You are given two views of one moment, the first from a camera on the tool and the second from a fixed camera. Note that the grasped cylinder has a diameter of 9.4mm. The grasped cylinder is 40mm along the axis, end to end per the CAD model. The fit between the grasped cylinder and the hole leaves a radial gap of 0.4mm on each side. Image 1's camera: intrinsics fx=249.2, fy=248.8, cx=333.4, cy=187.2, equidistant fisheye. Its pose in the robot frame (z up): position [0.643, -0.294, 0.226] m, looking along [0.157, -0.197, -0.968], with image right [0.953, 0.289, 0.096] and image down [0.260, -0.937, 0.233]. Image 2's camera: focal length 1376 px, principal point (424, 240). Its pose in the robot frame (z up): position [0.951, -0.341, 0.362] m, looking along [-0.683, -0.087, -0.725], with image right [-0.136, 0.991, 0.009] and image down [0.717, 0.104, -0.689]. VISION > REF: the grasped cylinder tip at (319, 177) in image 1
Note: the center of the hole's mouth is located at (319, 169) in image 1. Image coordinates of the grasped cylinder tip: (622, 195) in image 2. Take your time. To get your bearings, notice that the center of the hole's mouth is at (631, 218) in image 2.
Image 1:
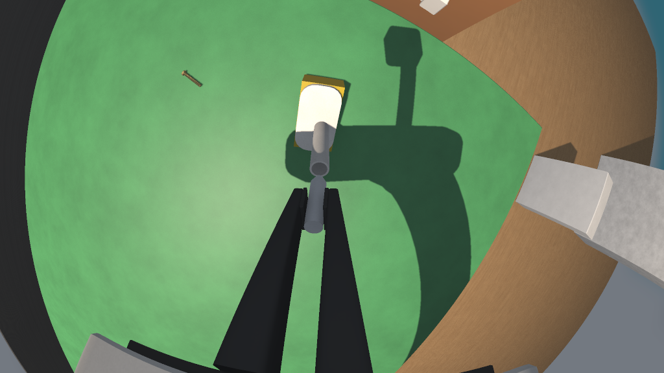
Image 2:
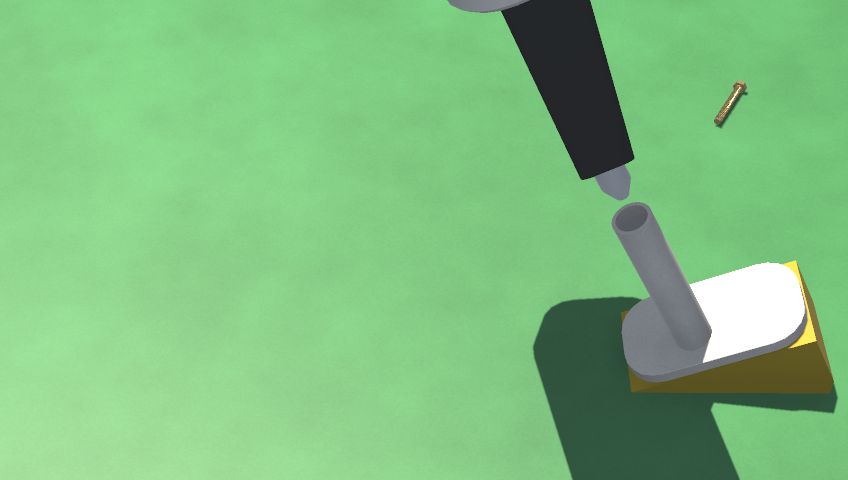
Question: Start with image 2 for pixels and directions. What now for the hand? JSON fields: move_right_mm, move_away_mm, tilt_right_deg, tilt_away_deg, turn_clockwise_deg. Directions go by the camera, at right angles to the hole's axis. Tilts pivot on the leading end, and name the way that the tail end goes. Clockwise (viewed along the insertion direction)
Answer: {"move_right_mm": -0.8, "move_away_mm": 0.2, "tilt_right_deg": 0, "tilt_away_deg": -2, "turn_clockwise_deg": 0}
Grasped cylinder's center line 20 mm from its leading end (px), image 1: (316, 200)
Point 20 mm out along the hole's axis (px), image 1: (318, 189)
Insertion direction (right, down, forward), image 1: [-0.02, -0.63, 0.77]
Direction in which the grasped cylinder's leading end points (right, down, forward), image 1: [0.03, -0.63, 0.77]
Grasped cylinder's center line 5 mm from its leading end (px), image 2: (616, 183)
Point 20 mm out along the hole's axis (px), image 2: (608, 174)
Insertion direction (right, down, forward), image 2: [0.43, 0.62, 0.65]
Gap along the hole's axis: 10.5 mm
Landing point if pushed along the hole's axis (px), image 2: (634, 217)
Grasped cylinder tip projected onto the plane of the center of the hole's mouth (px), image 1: (319, 168)

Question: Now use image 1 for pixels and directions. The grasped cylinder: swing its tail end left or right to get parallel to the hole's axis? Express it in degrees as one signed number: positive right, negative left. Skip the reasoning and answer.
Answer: 2
